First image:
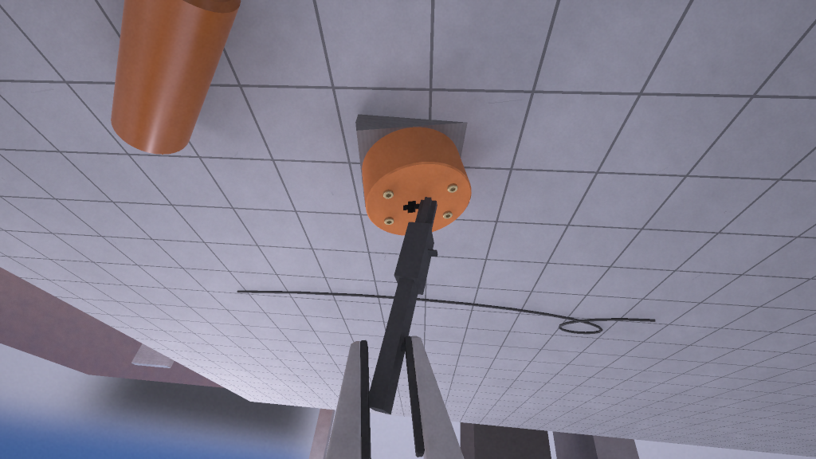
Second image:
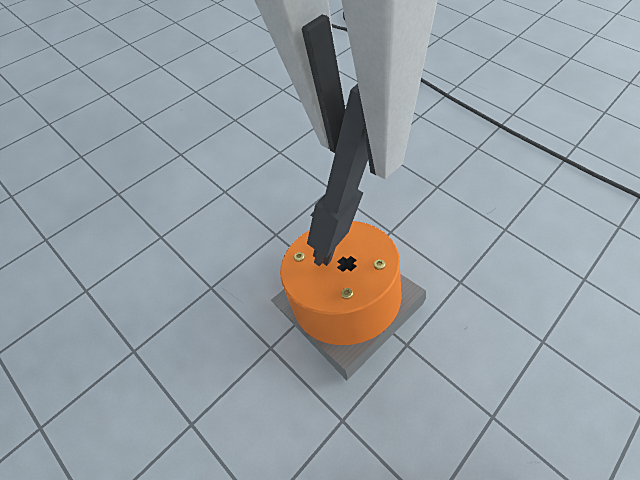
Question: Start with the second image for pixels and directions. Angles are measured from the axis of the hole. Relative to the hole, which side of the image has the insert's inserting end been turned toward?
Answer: Left

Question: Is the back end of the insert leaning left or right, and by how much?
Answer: Right, 15.4°

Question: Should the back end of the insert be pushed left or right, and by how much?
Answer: Left, 15.4°

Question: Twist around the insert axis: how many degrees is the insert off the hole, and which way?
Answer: 11.4°, counterclockwise

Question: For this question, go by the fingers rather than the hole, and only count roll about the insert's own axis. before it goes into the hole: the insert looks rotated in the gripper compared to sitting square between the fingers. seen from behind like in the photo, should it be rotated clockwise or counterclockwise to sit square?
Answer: clockwise

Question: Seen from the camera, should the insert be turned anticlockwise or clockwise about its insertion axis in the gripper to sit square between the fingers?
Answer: Clockwise

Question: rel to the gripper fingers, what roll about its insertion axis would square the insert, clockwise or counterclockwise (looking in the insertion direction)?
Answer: clockwise

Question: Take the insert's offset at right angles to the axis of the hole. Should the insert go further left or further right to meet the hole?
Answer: right

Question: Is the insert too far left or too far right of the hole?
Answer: left

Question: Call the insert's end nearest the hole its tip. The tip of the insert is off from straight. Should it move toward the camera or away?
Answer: toward

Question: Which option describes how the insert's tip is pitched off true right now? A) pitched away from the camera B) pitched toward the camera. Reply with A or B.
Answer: A

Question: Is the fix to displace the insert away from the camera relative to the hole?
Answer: No

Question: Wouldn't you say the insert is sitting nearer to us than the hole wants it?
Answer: No

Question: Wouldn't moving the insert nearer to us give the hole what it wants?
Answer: Yes
